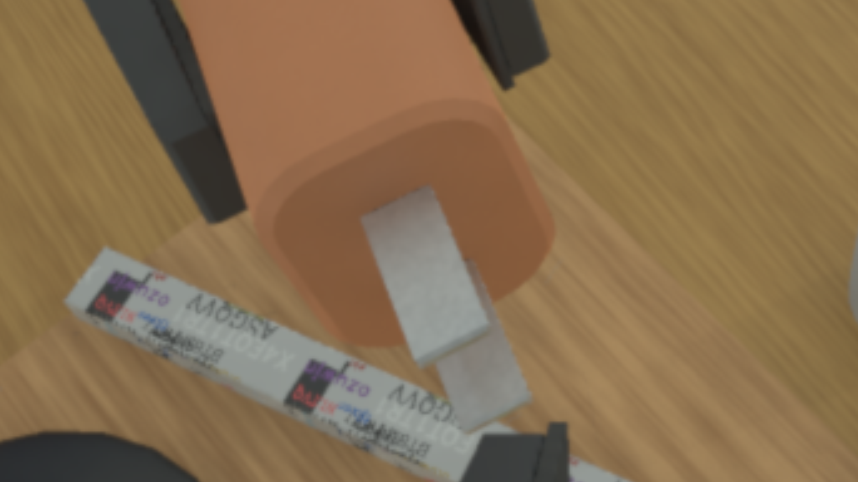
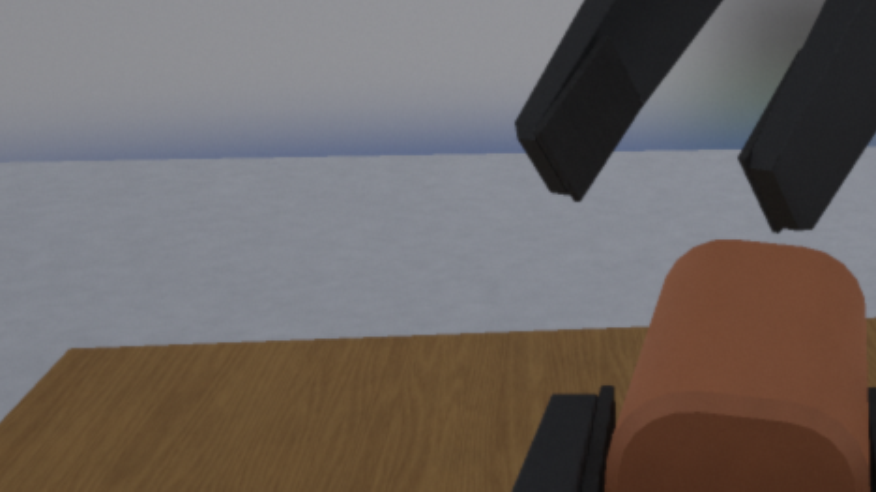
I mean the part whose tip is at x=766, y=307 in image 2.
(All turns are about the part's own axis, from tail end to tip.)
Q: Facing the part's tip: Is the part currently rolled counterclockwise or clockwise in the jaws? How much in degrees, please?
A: 4.3° counterclockwise

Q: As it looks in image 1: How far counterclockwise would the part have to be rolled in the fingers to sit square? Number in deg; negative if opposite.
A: -4.3

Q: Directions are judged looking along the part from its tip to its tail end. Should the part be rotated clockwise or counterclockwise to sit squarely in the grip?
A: clockwise

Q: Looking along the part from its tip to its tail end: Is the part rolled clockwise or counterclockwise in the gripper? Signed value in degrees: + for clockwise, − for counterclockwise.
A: -4.3
